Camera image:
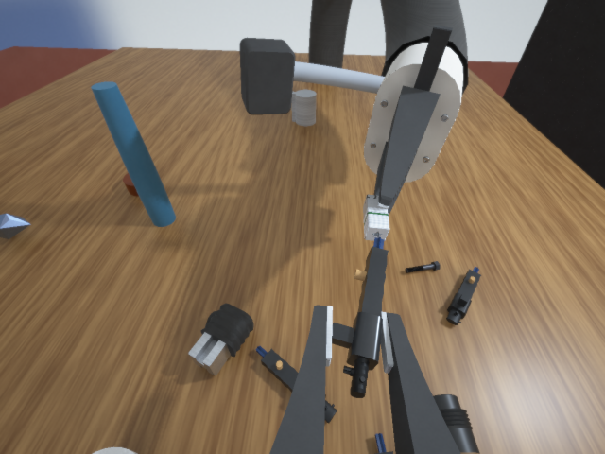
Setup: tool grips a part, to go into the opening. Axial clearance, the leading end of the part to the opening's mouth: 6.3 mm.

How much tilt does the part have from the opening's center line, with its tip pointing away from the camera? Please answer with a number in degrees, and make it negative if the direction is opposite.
3

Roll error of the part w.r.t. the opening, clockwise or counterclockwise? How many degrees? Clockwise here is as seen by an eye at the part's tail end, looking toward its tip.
Unclear from this view: probably between 37 degrees clockwise and 4 degrees counterclockwise. I'd look again from closer, or from another side.

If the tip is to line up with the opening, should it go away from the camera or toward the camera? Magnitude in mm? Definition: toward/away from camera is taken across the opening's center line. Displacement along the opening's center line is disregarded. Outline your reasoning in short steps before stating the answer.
Tip at (379, 239), opening at (376, 234)
Gap along the axis ≈ 6.3 mm
Pushed straight in, it lands at (378, 229)
Its miss has a component of 5.1 px toward the camera
Scale that way ≈ 1.28 px/mm
Offset = 5.1 / 1.28 = 4.0 mm
Answer: away, 4.0 mm

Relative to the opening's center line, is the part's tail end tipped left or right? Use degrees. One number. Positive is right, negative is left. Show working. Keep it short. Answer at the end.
Tip at (379, 239)
50 mm back along its center line: (364, 341)
If it were straight, that would be at (388, 345)
The difference has a component of 23.1 px left
At about 2.75 px/mm, that's 23.1 / 2.75 = 8.4 mm
Its tail end leans asin(8.4 / 50) = 10° that way, so its tip points right
Answer: -10

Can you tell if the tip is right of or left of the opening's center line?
right

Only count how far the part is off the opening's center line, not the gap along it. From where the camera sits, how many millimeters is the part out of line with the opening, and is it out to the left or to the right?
0.9 mm, to the right
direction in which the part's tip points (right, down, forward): [0.26, -0.72, 0.64]
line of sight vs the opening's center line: 51 degrees
